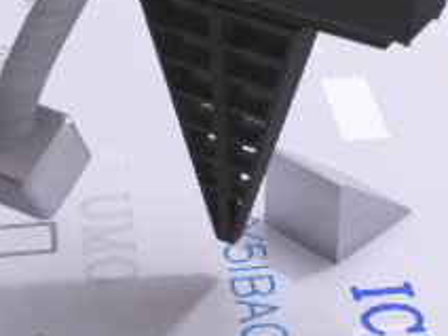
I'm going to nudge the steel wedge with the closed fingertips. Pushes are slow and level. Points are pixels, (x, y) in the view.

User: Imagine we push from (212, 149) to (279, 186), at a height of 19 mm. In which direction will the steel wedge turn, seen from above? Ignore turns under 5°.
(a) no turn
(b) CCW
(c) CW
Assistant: b
